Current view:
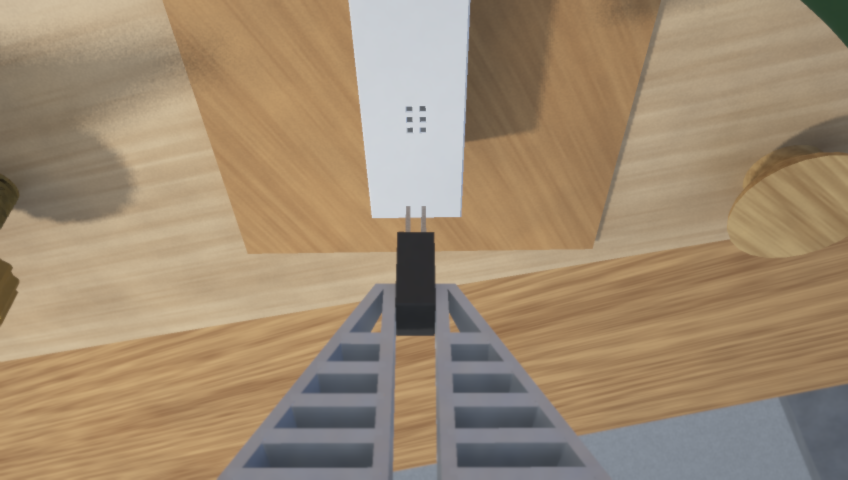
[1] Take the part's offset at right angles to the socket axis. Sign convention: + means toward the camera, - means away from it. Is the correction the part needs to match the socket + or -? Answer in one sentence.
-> The correction is +.
